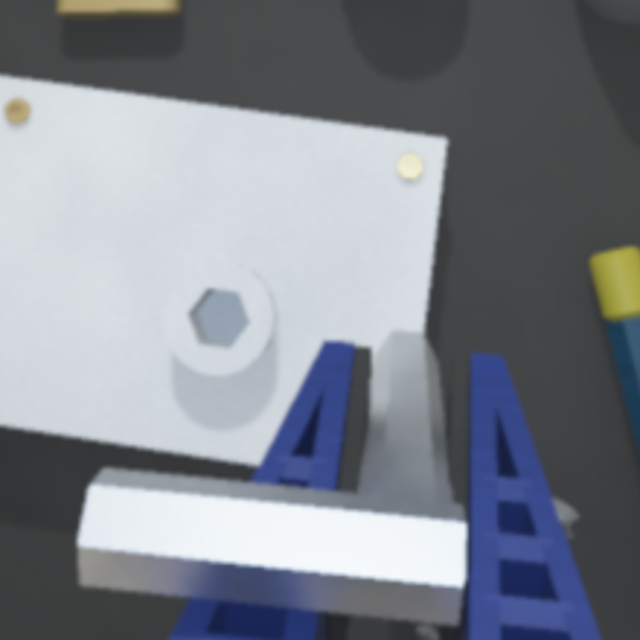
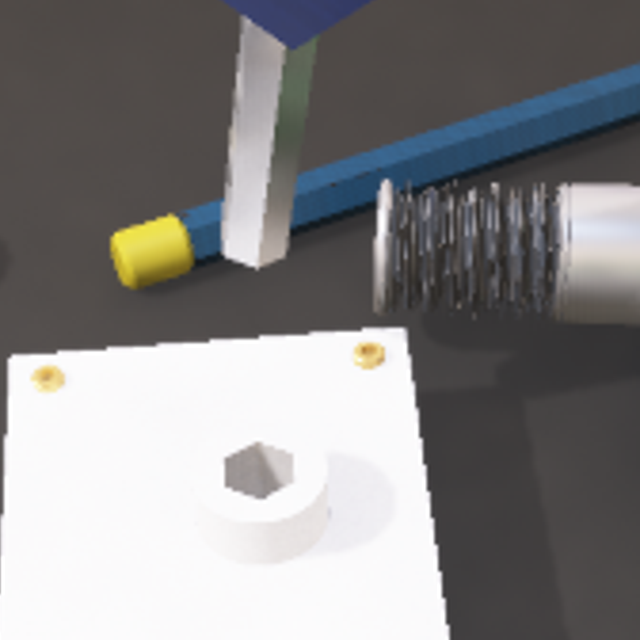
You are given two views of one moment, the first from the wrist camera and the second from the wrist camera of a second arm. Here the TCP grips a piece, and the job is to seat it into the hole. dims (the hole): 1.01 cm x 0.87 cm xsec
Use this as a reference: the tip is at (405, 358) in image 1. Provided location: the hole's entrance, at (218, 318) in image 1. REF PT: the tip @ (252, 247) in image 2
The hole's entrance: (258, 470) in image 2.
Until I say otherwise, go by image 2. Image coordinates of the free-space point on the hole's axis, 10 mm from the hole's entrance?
(254, 414)

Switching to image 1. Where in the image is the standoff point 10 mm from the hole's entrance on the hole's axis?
(210, 319)

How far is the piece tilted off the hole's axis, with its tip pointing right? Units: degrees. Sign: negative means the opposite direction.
+1

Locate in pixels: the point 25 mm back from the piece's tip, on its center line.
(405, 401)

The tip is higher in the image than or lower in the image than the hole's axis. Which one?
lower

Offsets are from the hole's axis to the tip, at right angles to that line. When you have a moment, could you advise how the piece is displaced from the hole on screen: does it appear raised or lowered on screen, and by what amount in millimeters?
Lowered, 5.4 mm

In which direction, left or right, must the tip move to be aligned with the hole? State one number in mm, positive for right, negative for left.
-29.0

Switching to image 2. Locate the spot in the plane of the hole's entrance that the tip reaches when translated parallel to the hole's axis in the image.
(257, 306)

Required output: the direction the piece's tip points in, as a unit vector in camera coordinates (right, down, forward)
[-0.11, 0.56, 0.82]

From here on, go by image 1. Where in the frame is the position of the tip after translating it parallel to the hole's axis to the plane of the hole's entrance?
(404, 354)

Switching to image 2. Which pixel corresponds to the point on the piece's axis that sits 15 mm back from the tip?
(264, 151)

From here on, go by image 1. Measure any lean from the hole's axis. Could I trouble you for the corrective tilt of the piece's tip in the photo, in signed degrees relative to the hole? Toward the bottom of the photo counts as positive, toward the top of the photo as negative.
+9°

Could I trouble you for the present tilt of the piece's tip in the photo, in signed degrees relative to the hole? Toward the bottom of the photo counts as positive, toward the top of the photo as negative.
-9°

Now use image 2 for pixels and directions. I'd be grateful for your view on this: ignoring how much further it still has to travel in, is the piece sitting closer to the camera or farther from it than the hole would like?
farther

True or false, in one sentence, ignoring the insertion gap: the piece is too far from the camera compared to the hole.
True, it is too far from the camera.
